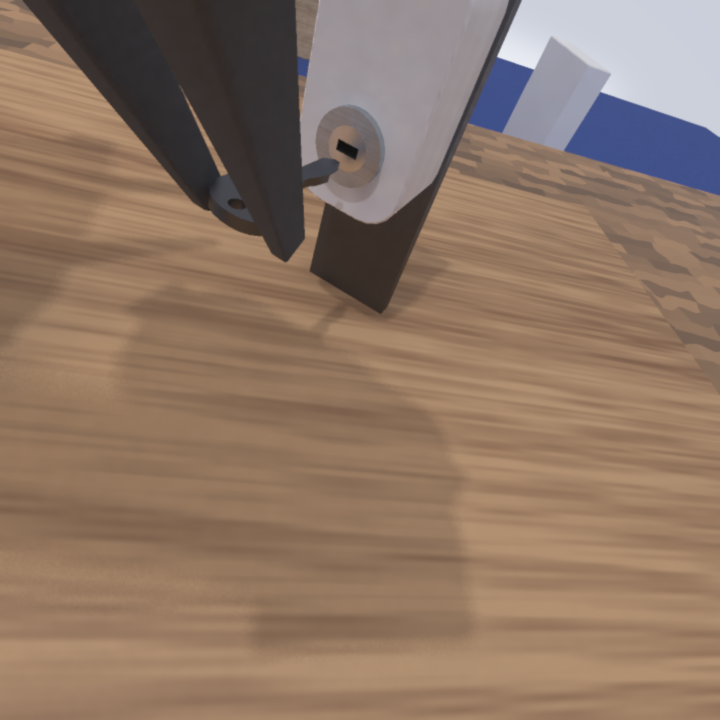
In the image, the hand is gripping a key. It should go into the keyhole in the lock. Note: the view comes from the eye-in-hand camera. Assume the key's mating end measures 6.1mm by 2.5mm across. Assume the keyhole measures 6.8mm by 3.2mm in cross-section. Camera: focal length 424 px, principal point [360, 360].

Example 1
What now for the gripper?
Roll the key 3° counterclockwise, as seen from its back end. Shift the key 2 mm up in the image and 3 mm towards the camera. Then push it straight in.
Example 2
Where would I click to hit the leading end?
[336, 164]
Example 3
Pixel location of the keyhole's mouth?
[347, 149]
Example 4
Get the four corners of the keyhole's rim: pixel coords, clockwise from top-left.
[338, 138], [358, 149], [355, 160], [335, 149]
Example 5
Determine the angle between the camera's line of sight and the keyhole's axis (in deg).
33°
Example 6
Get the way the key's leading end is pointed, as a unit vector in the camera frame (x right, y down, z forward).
[0.50, -0.55, 0.66]
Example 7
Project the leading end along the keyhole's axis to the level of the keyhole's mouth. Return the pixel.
[343, 161]
